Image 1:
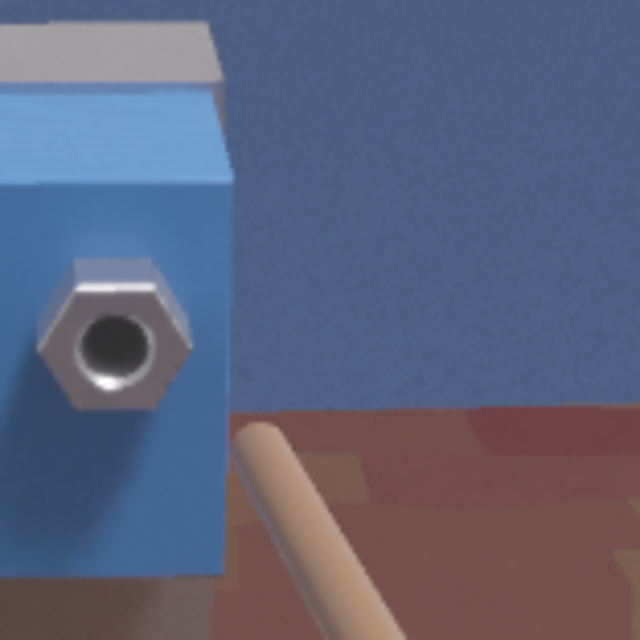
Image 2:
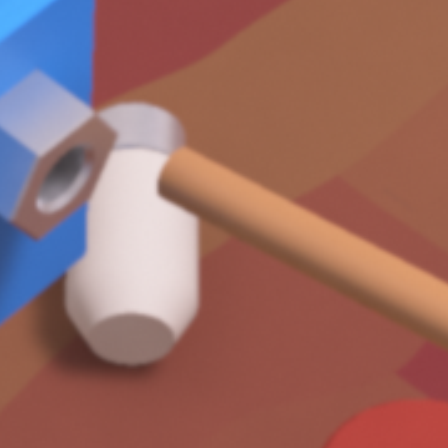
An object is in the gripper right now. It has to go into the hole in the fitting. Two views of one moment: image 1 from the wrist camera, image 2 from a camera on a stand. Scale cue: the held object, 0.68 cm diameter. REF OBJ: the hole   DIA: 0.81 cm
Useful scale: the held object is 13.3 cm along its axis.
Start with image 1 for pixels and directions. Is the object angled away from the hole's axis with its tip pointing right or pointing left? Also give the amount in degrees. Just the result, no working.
Left, 6°
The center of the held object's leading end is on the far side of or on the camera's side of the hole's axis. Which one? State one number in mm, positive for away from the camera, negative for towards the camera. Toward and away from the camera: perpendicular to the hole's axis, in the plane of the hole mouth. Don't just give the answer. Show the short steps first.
Image 1: tip at [258, 449], hole at [115, 350]
Image 2: tip at [173, 173], hole at [66, 178]
Let g be the gap along the axis, d the offset away from image 1's camera, and s the offset to the right in image 1
s ≈ 15.1 mm
In image 1 it looks 13.4 mm out along the axis: 0.39 g + 0.92 d - 0.07 s = 13.4
In image 2 it looks 10.1 mm out along the axis: 0.9 g + 0.4 d + 0.16 s = 10.1
Solving: g = 1.9 mm, d = 14.9 mm
=> 14.9
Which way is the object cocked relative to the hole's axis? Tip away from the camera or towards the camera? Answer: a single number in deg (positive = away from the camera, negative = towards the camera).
6
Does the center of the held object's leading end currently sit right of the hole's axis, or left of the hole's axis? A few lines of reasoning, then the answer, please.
Tip at [258, 449], hole at [115, 350]
Gap along the axis ≈ 1.8 mm
Pushed straight in, it lands at [256, 443]
Its miss has a component of 126.2 px right
Scale that way ≈ 8.36 px/mm
Offset = 126.2 / 8.36 = 15.1 mm
=> Right
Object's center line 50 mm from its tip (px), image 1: [348, 610]
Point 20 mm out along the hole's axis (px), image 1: [121, 420]
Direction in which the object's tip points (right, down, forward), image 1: [-0.11, -0.20, 0.97]
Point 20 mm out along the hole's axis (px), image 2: [191, 272]
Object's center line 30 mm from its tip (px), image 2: [374, 279]
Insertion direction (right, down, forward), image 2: [-0.70, -0.58, 0.42]
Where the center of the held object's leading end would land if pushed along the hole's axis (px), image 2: [162, 165]
